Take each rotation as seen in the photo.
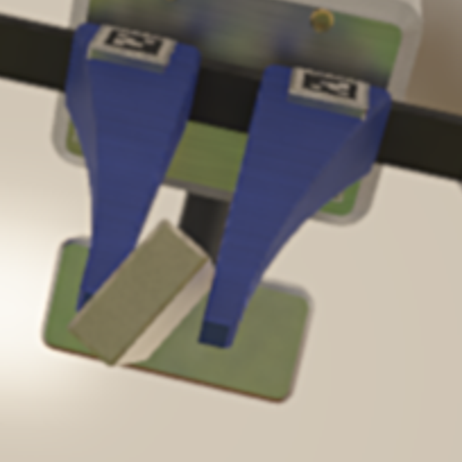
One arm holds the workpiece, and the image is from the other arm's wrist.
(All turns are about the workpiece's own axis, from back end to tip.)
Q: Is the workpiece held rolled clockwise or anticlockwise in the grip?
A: clockwise

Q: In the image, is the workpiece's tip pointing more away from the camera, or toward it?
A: toward
